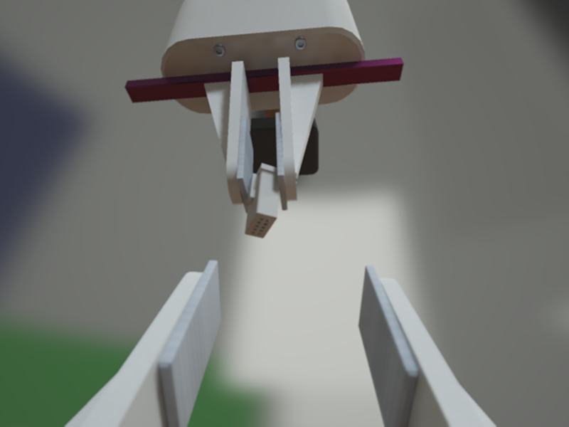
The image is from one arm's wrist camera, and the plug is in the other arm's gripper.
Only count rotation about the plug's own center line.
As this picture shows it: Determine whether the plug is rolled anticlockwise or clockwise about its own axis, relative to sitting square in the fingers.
clockwise

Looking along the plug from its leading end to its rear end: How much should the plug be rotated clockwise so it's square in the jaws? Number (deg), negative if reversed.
-26

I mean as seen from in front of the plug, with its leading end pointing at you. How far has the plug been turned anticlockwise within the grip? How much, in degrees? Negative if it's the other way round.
-26

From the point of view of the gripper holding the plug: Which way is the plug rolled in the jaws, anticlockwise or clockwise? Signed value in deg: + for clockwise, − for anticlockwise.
-26
